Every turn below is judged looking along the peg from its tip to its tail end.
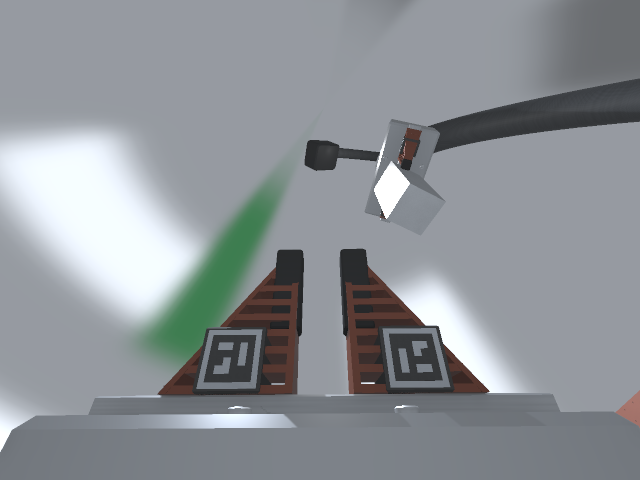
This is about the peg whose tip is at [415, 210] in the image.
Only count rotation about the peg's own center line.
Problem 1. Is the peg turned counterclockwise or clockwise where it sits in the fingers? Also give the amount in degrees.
15.6 degrees clockwise
